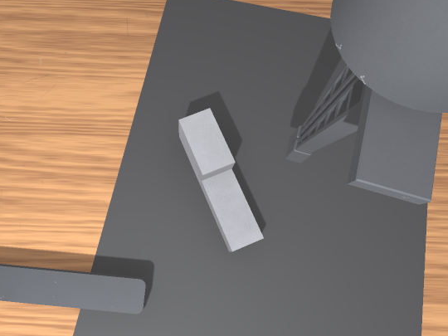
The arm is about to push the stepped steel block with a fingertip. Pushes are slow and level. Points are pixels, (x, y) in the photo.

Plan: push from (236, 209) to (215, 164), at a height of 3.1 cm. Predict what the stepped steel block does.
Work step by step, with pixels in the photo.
In the photo, it goes mostly up.
The center of mass is at (214, 171). Projected to the push's height, it's at (216, 165).
The push's line passes through the center of mass.
Pushing up, through the center of mass, slides it with almost no turn.
Answer: It slides along with almost no turn.
